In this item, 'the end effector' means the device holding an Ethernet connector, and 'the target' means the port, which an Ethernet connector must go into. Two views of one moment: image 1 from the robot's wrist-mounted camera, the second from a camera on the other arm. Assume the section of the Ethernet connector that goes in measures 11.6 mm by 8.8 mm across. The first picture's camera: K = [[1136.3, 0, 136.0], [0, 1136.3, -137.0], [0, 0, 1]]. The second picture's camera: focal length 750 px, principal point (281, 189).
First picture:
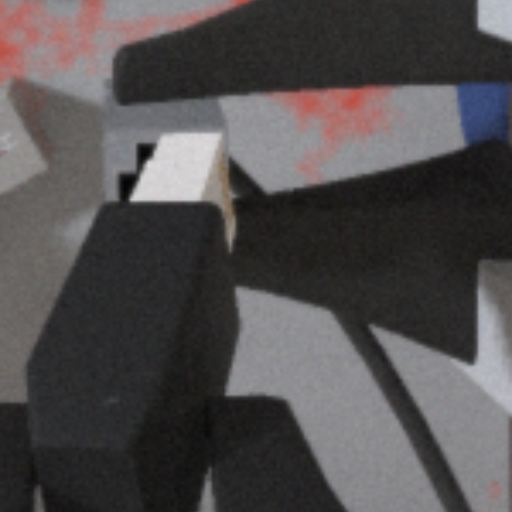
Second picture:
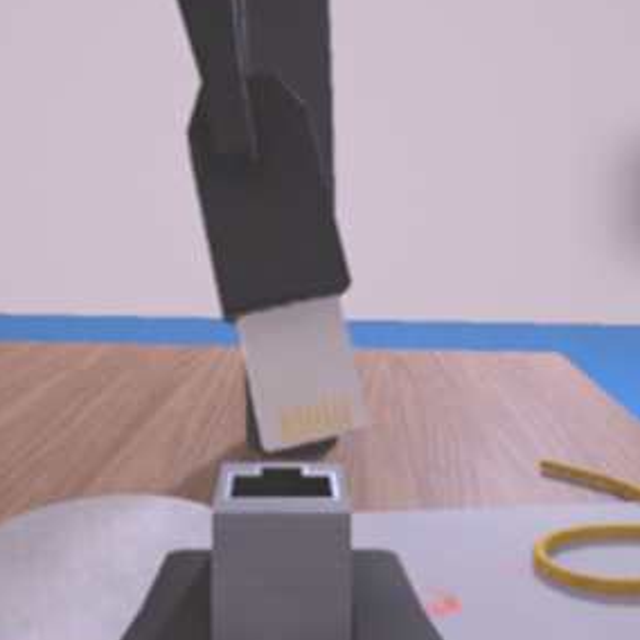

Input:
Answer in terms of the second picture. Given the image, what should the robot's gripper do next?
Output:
Tilt the Ethernet connector's back end 13° right and 16° to the near side, pivoting on its tip. Roll it 7° clockwise, as seen from its back end. Shift the Ethernet connector 3.9 mm left and 3.2 mm to the far side. Then push it straight in.
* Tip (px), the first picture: (199, 179)
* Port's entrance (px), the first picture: (167, 193)
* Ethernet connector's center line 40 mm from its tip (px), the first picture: (102, 468)
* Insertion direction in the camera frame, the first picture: [-0.02, -0.07, 1.00]
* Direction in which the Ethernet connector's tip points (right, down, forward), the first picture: [0.24, -0.29, 0.93]
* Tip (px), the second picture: (315, 438)
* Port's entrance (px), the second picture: (281, 485)
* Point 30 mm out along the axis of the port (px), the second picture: (281, 228)
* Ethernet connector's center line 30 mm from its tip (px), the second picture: (258, 187)
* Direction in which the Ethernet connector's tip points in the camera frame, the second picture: [0.22, 0.94, -0.26]
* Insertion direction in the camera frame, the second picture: [0.00, 1.00, 0.01]
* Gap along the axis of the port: 6.6 mm
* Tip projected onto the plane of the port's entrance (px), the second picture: (315, 497)
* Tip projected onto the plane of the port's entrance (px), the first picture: (195, 159)
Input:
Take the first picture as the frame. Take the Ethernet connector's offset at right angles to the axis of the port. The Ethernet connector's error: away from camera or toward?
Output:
Toward the camera.
